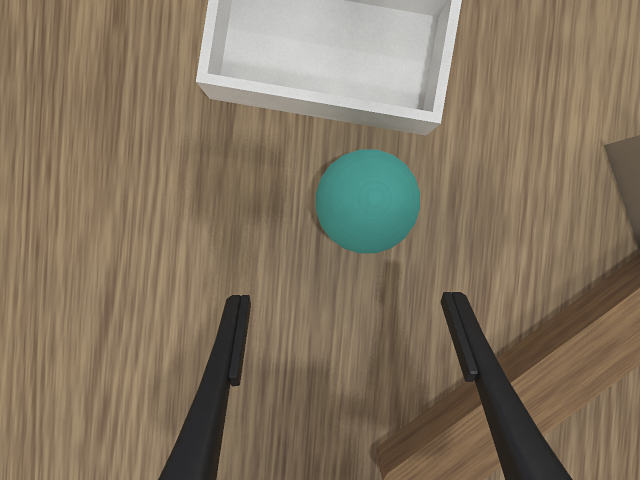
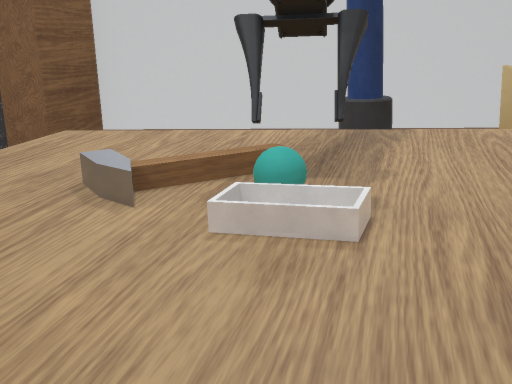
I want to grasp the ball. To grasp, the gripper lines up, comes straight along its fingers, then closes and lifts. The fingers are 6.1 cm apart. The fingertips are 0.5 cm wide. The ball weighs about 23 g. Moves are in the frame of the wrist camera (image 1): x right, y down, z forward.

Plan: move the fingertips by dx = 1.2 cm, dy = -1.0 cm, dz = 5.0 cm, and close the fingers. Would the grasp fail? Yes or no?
Yes
